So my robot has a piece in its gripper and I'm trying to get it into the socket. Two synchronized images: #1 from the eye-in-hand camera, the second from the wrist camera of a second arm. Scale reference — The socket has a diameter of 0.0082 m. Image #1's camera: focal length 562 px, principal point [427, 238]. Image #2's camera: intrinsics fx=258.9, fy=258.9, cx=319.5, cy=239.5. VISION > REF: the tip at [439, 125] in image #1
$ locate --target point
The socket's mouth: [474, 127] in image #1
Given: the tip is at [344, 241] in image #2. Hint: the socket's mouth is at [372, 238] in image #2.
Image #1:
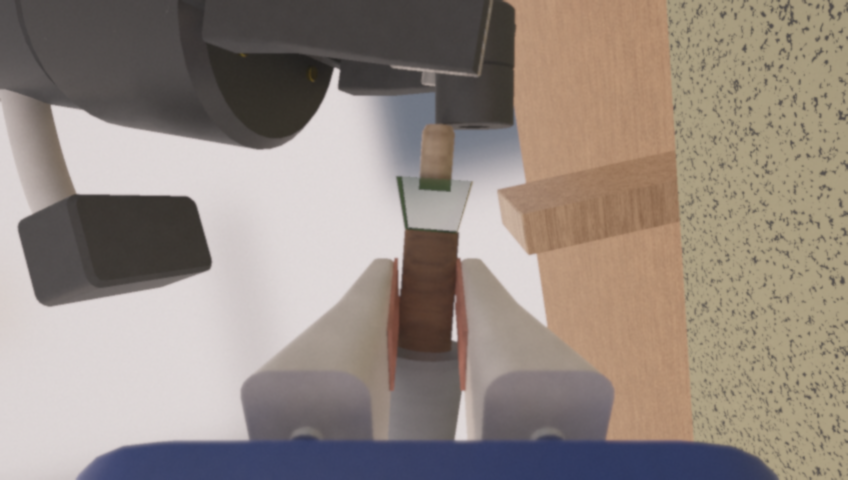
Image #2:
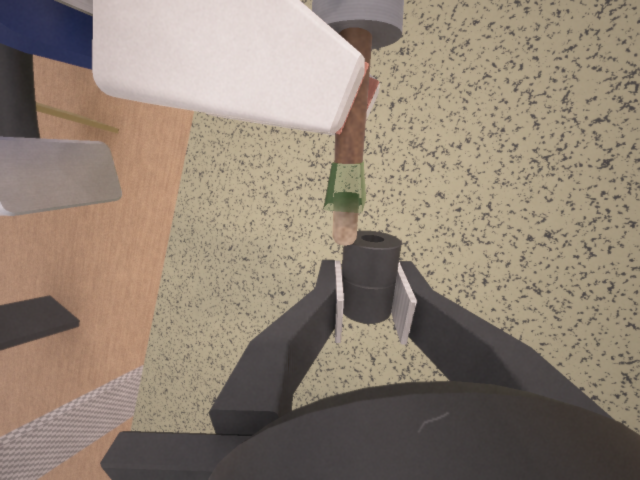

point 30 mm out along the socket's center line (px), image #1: [473, 242]
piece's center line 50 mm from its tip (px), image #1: [425, 325]
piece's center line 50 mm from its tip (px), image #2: [353, 64]
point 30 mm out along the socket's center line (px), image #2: [382, 149]
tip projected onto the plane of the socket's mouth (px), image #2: [344, 242]
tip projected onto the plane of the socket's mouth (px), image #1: [439, 124]
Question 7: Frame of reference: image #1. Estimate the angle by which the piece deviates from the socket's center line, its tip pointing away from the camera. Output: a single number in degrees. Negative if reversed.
0
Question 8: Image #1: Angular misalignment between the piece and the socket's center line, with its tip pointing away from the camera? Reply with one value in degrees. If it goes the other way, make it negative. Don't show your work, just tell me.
0
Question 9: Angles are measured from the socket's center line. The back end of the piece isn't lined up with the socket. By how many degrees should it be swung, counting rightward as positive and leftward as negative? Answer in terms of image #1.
+4°
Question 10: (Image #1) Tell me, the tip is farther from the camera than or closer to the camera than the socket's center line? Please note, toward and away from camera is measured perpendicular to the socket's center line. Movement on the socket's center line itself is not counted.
closer
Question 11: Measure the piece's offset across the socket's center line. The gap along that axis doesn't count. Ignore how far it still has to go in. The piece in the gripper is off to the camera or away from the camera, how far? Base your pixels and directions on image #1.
To the camera, 8 mm.
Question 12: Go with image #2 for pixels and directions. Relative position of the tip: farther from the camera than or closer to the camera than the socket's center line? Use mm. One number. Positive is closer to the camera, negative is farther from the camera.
7
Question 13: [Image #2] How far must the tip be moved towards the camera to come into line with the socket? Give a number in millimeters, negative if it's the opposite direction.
-7
